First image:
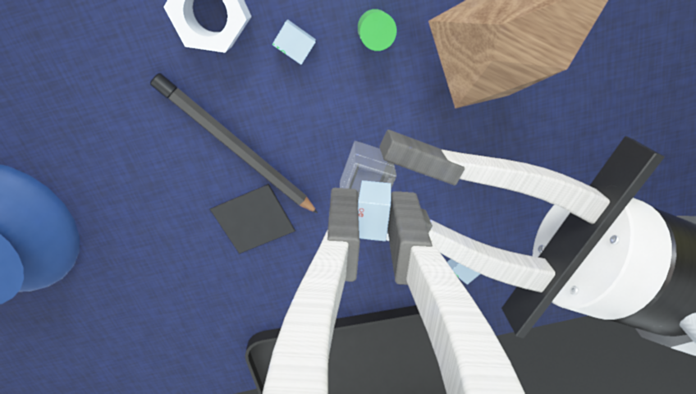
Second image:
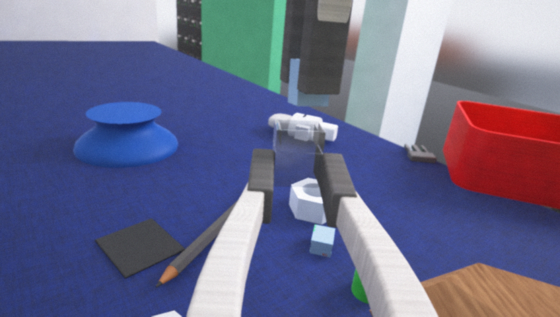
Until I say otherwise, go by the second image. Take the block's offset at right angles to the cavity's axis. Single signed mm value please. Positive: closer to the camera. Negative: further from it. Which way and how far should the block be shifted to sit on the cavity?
-1.5

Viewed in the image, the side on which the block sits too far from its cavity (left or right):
Right

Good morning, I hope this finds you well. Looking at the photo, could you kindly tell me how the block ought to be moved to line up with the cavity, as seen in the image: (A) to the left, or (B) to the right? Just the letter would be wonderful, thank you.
A

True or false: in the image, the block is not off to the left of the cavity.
True

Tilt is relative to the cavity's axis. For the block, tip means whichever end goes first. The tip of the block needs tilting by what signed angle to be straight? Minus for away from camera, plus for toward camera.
-5°
